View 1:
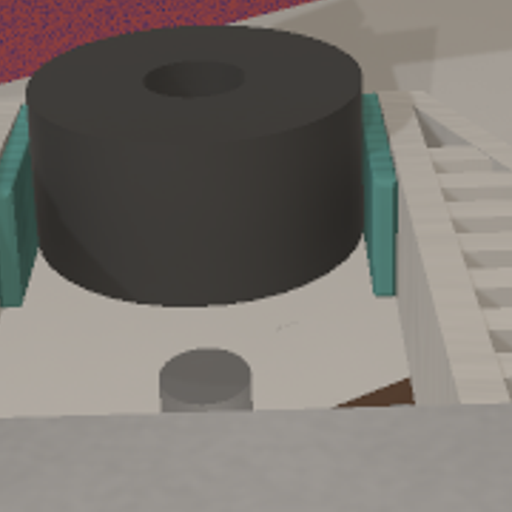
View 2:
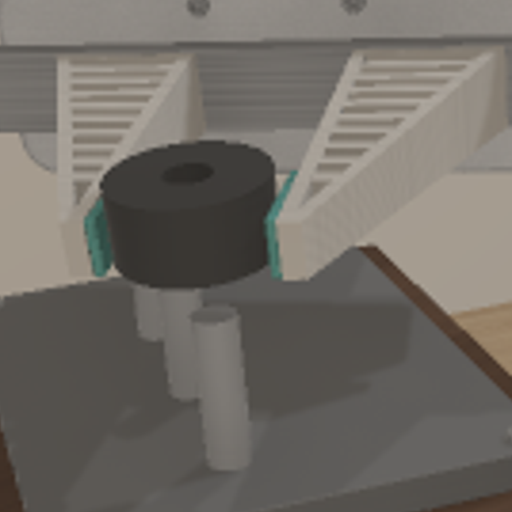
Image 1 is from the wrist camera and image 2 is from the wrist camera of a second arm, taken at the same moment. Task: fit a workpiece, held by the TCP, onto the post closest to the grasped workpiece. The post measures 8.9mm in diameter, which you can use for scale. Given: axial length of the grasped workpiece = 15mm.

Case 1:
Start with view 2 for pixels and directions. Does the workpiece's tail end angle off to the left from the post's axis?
yes
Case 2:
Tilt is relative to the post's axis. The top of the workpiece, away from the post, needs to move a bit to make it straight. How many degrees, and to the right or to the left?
2° to the right
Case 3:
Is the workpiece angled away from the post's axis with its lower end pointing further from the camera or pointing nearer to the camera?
further
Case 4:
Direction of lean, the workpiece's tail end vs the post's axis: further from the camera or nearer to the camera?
nearer
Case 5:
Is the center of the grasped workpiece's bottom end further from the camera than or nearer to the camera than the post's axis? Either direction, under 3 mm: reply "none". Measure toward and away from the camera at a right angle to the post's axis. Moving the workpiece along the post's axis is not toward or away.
nearer
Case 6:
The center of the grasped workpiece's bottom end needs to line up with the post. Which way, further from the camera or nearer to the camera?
further
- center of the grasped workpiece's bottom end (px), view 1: [201, 228]
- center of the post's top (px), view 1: [205, 375]
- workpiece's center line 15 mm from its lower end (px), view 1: [194, 80]
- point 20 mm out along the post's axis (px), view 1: [195, 194]
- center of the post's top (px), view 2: [213, 314]
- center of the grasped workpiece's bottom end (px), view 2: [198, 251]
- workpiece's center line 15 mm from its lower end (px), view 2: [187, 174]
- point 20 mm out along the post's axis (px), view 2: [202, 213]
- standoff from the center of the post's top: 14 mm
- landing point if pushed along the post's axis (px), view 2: [207, 322]
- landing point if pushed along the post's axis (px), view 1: [207, 351]
